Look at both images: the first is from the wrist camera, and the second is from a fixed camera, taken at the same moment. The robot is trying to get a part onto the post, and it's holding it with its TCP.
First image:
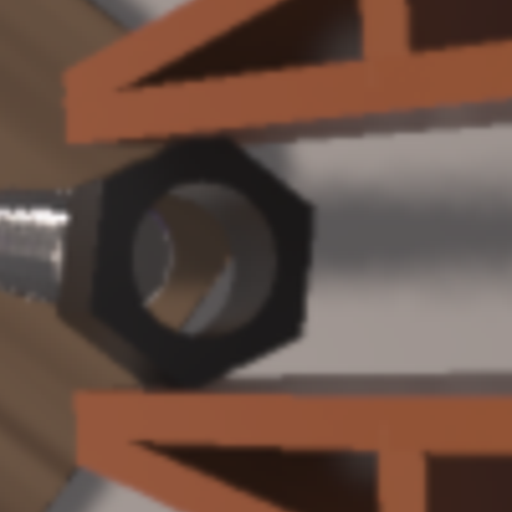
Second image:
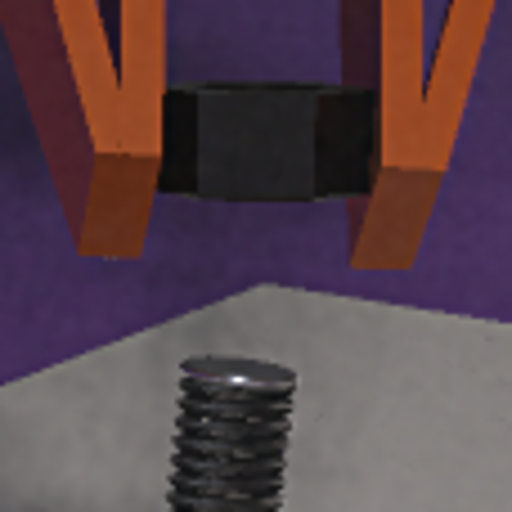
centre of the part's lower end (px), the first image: (165, 266)
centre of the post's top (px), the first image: (114, 256)
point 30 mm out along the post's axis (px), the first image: (266, 279)
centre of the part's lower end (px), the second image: (261, 192)
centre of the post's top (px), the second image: (239, 367)
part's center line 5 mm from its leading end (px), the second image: (262, 115)
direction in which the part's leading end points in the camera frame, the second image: [-0.02, 0.99, 0.17]
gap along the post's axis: 11.6 mm
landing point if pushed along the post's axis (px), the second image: (241, 367)
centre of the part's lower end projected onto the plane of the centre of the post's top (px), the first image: (114, 258)
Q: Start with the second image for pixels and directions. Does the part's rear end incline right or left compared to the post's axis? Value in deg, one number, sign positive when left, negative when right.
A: 6
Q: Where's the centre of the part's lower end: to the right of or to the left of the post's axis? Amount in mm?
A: right, 0.1 mm
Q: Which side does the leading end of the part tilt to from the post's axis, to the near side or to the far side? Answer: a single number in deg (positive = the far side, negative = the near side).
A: -2
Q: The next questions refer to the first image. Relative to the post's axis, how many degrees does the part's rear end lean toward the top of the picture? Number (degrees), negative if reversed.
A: 6
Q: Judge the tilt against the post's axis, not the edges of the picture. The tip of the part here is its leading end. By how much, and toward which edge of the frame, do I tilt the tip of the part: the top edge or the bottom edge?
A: 6° toward the top edge
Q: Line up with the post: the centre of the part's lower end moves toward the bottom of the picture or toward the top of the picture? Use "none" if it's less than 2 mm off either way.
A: none
